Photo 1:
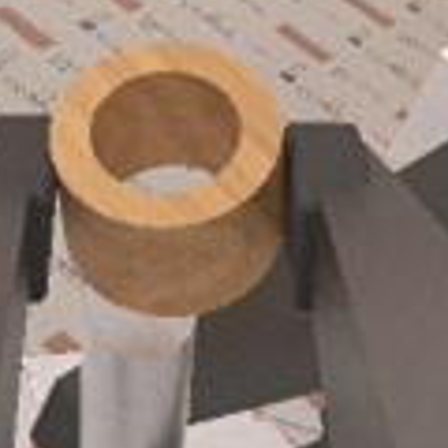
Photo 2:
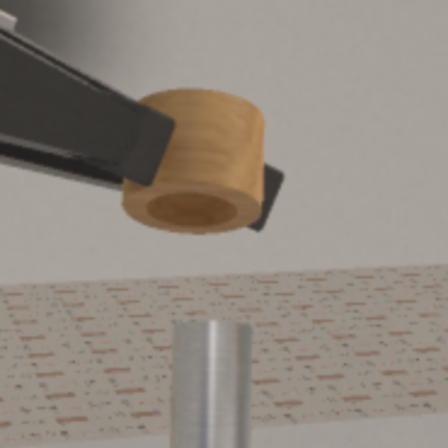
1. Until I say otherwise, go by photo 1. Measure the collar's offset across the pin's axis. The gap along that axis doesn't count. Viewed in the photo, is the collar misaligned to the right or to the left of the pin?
Right
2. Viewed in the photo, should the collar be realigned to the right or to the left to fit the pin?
Left
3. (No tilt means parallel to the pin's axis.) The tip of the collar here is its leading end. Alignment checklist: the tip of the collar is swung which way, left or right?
right
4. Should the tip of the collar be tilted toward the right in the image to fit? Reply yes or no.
no
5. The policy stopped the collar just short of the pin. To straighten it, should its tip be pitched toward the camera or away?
Its tip should be pitched toward the camera.
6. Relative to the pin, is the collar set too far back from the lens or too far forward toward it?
Too far forward toward the lens, 2 mm.
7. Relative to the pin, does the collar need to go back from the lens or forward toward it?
Back from the lens, 2 mm.
